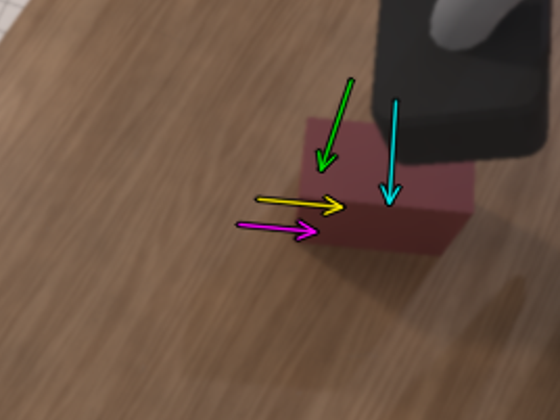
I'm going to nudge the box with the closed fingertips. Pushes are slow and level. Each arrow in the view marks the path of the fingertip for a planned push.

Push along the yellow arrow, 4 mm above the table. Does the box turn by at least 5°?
No
